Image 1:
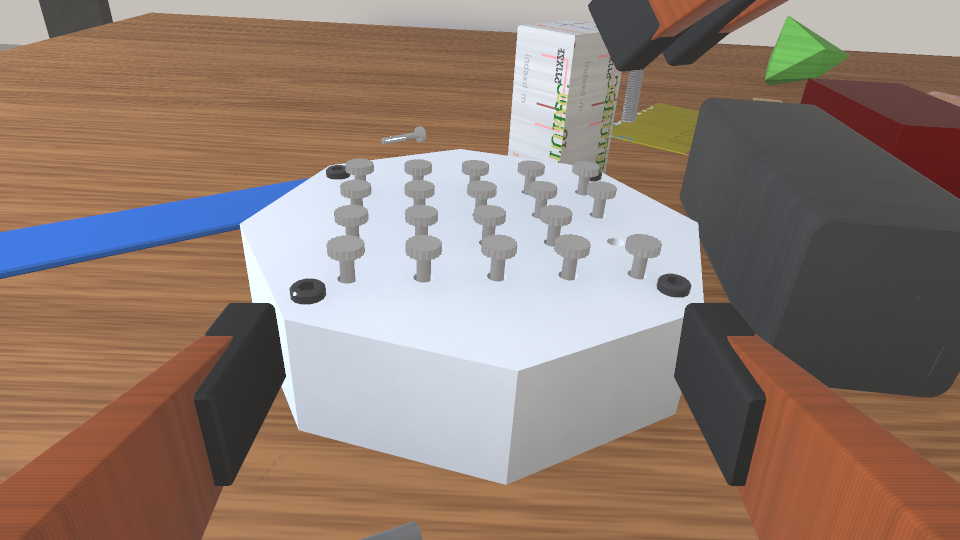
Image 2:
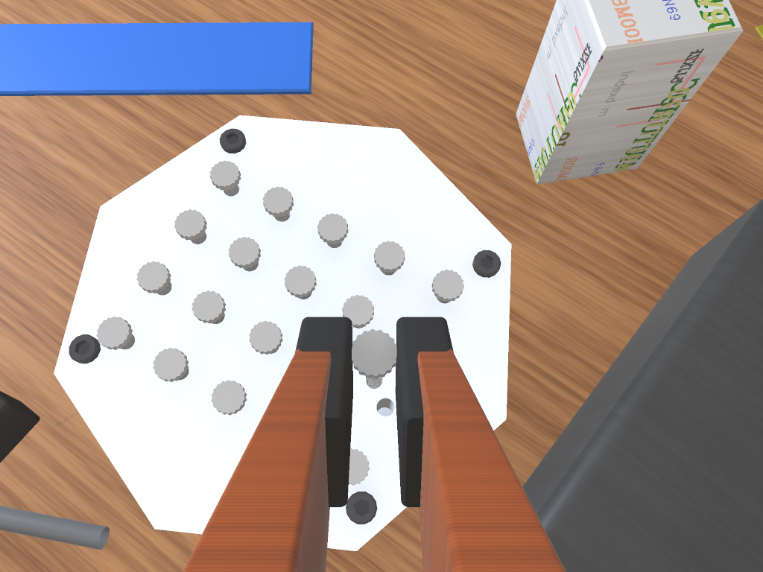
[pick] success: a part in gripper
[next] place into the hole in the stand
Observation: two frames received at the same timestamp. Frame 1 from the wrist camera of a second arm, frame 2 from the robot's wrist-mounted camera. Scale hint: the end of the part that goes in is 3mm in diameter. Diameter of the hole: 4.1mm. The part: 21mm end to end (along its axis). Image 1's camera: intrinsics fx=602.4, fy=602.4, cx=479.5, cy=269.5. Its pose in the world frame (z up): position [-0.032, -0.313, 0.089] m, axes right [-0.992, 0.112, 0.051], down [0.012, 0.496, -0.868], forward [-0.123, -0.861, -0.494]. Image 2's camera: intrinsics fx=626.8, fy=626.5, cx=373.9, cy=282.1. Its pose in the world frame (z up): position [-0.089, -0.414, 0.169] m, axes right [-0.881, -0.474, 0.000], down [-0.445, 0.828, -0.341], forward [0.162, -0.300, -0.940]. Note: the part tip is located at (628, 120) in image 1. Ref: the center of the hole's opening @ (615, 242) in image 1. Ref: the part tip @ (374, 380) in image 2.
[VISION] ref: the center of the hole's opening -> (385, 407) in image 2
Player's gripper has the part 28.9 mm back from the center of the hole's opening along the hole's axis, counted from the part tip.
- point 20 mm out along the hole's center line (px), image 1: (630, 160)
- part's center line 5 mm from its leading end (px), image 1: (632, 96)
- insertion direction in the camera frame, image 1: [-0.05, 0.87, 0.49]
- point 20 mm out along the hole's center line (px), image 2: (387, 391)
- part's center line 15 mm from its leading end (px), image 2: (374, 361)
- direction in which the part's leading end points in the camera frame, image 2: [0.00, 0.35, 0.94]
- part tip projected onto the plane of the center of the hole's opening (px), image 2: (374, 405)
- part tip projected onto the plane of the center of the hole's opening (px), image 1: (606, 244)
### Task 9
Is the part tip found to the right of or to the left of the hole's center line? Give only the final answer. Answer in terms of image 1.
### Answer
left
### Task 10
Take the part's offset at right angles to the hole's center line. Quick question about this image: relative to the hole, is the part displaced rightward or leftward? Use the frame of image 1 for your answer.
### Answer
It's displaced leftward.
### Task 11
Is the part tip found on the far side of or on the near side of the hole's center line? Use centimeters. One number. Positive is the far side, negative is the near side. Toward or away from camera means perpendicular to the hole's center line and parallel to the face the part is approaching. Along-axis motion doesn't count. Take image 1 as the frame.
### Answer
-0.18
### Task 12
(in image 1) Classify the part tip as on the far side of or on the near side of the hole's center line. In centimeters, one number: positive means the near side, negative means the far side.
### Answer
0.18
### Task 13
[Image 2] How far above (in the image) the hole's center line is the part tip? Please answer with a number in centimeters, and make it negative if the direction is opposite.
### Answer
0.03
